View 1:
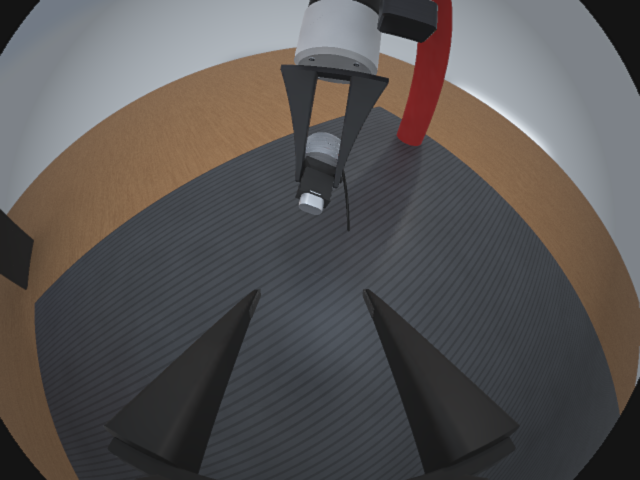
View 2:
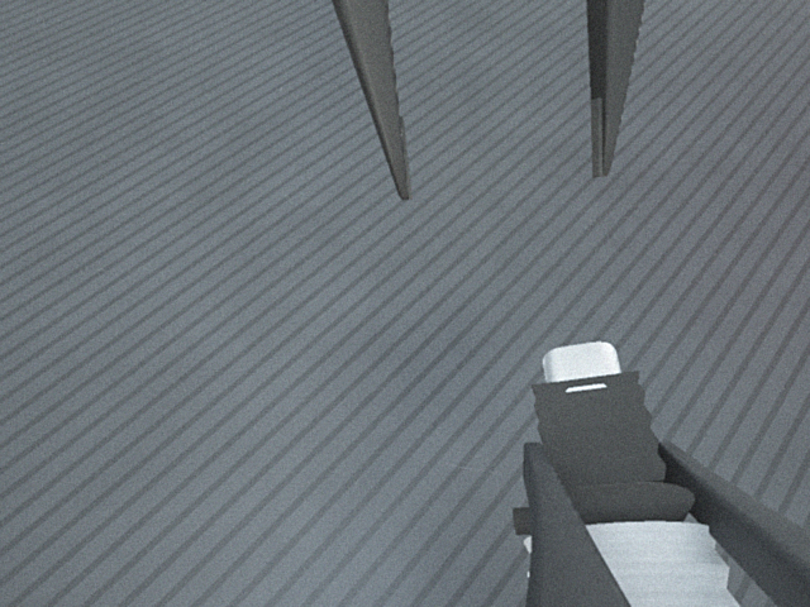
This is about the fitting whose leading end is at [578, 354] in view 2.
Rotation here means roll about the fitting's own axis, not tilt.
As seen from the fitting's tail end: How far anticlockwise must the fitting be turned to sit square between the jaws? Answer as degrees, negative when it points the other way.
-18
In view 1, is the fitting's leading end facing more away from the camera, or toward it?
Toward
